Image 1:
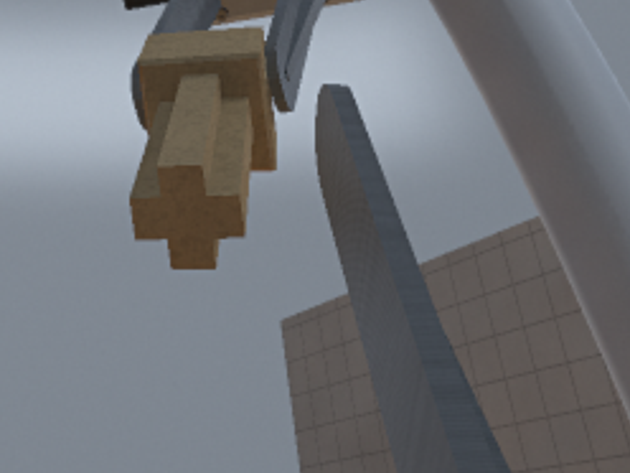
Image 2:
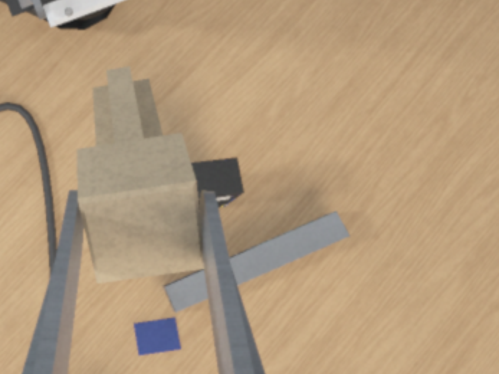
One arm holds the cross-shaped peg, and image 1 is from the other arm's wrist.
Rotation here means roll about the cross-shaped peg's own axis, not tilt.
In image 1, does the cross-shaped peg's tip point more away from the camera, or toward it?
Toward

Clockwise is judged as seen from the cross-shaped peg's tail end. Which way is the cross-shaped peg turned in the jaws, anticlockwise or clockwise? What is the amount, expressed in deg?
Anticlockwise, 7 deg

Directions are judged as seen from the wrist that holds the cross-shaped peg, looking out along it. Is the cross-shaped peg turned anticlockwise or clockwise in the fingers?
Anticlockwise

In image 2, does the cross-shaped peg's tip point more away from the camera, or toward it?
Away
